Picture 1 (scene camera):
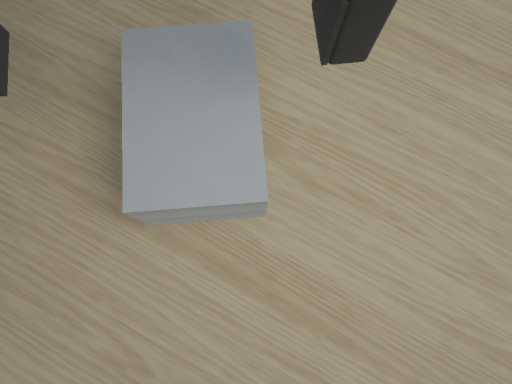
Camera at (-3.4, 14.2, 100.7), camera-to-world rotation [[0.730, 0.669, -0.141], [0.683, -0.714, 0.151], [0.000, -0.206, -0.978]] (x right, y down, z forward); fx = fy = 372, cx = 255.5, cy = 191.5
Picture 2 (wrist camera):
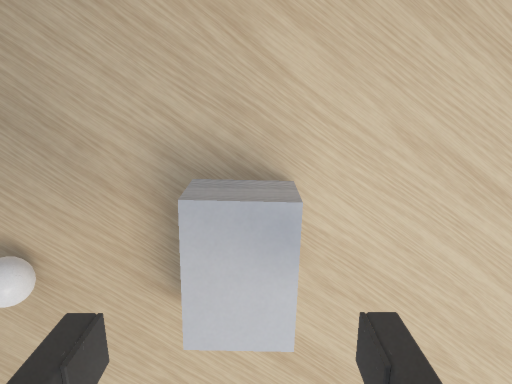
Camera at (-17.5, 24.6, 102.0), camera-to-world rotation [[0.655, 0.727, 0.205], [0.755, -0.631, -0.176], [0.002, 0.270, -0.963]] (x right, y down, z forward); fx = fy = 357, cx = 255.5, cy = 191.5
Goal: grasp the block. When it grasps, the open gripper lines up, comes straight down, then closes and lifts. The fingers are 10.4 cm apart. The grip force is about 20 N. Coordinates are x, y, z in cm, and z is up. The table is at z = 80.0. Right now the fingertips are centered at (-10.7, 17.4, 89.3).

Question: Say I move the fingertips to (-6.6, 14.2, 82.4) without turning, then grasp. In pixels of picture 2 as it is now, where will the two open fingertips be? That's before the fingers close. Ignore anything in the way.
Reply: (163, 334) and (325, 334)

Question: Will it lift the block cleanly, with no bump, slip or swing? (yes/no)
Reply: yes
